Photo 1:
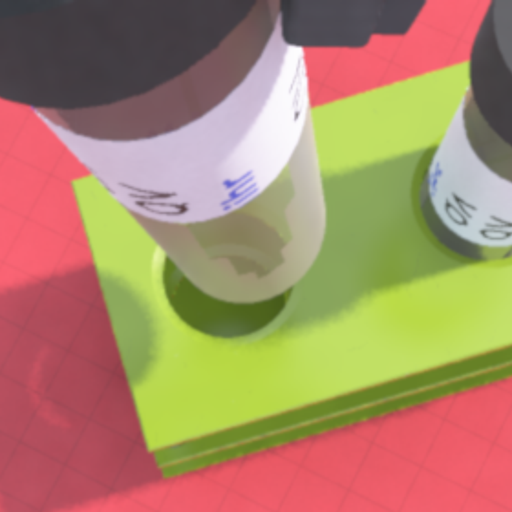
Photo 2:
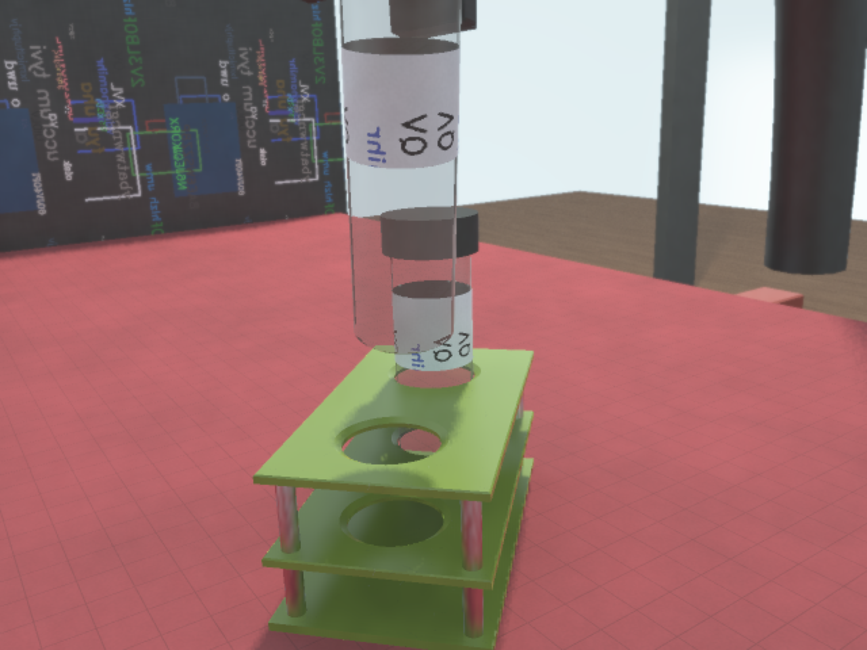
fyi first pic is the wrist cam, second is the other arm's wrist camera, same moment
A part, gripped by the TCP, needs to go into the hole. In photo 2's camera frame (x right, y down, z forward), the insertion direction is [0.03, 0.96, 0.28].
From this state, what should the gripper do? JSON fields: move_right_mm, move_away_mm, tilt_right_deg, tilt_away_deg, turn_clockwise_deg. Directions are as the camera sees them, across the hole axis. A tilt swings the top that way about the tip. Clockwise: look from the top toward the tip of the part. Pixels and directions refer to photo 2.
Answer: {"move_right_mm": -4.5, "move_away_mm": -0.7, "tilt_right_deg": -2, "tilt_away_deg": 12, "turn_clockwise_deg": 0}
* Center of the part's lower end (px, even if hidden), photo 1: (247, 226)
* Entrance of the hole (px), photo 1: (228, 271)
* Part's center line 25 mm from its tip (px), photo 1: (221, 171)
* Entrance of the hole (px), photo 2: (391, 438)
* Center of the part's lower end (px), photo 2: (404, 331)
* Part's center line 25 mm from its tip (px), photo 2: (403, 238)
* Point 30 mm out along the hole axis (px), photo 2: (385, 328)
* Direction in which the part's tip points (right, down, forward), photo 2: [-0.01, 0.88, 0.47]
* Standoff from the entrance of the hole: 28.6 mm
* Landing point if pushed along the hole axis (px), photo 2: (408, 436)
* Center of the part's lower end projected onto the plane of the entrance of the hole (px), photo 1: (243, 288)
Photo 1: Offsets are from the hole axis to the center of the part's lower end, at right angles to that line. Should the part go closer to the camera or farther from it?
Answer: Farther
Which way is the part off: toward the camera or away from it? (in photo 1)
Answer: Toward the camera, 3.4 mm.
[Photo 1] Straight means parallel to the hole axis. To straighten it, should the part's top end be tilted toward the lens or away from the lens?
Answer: Away from the lens, 8 degrees.
